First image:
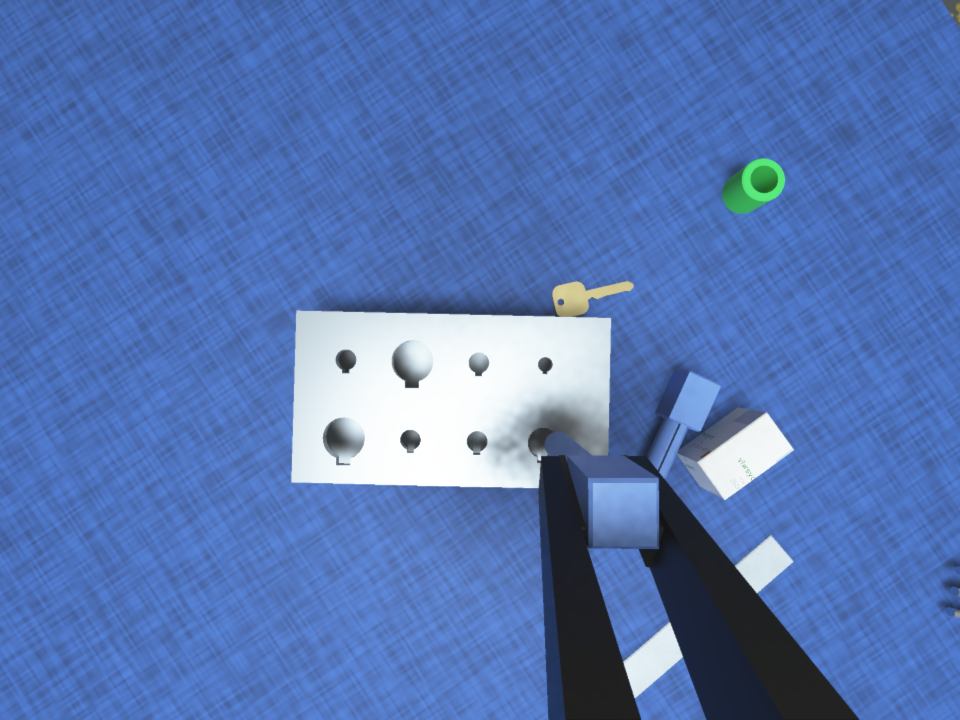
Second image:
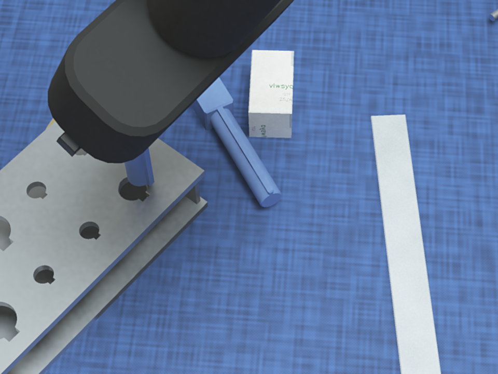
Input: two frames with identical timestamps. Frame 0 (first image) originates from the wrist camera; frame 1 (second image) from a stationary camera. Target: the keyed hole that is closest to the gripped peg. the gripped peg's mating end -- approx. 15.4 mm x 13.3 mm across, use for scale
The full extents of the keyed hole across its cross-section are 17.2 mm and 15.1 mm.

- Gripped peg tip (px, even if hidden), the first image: (557, 444)
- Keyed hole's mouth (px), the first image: (543, 443)
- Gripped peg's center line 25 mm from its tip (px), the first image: (568, 456)
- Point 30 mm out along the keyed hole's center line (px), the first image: (554, 456)
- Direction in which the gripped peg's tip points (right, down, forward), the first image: [0.00, 0.01, 1.00]
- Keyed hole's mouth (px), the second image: (132, 188)
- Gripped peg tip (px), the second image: (140, 176)
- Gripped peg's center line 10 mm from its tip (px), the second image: (138, 166)
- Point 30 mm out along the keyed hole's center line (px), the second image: (126, 156)
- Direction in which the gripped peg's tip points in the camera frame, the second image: [0.02, 0.53, 0.85]
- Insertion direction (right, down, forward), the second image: [0.02, 0.53, 0.85]
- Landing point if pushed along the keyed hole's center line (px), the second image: (140, 180)
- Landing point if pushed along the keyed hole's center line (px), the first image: (556, 443)
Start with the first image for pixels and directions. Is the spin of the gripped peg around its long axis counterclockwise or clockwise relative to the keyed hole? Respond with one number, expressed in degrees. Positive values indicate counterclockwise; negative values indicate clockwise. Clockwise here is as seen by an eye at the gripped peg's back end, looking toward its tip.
1
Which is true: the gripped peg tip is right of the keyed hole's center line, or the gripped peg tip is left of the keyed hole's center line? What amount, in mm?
6.3 mm right
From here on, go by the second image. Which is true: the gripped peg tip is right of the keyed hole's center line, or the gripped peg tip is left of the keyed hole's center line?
Right
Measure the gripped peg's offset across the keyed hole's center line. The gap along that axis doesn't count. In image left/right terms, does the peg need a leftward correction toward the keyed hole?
Yes
